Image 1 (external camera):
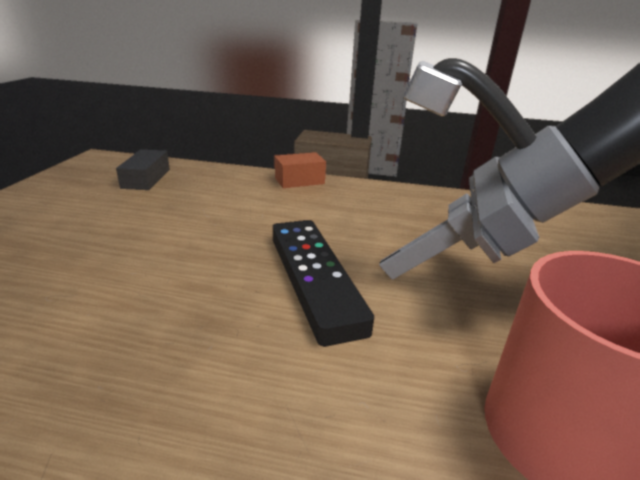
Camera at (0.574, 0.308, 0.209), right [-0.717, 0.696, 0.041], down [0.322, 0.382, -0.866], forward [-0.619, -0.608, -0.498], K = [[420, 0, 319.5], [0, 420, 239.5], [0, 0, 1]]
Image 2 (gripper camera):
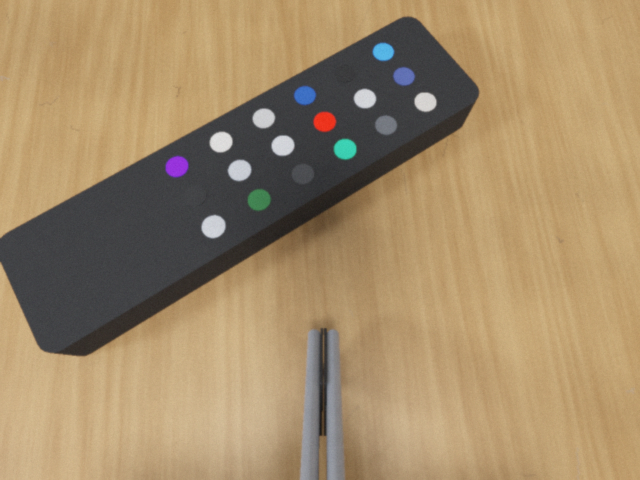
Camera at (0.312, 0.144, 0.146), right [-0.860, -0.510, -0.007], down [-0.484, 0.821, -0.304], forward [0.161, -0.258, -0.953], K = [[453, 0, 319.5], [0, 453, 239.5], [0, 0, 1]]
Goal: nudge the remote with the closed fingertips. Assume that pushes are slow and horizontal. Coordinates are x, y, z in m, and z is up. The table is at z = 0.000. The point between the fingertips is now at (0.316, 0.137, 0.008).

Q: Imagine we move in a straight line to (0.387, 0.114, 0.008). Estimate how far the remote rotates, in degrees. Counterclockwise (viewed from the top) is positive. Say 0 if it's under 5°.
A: -27
